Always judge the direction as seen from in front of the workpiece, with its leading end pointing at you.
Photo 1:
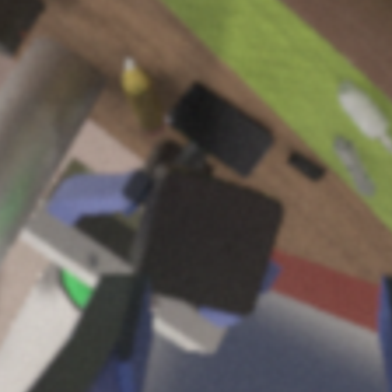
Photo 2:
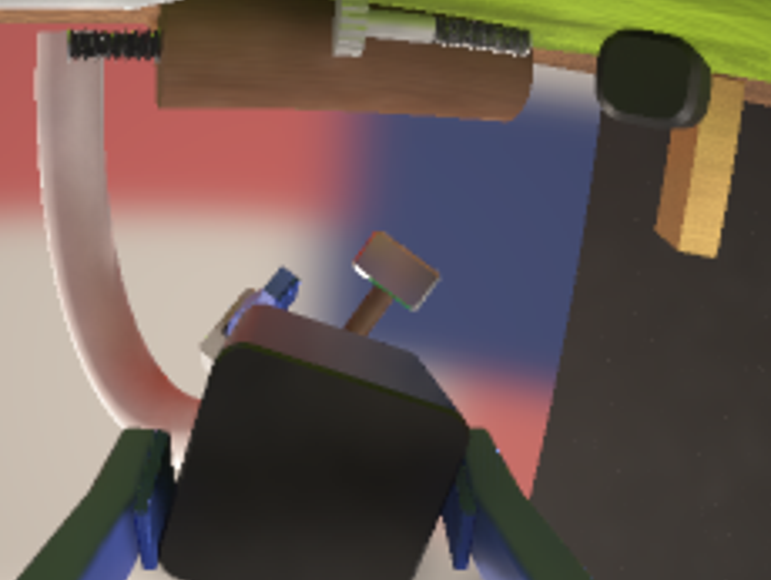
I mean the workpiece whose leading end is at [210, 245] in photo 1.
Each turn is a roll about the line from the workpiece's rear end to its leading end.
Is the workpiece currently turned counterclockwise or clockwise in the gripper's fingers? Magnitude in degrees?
19 deg counterclockwise
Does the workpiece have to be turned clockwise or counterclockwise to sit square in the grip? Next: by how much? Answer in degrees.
19 deg clockwise
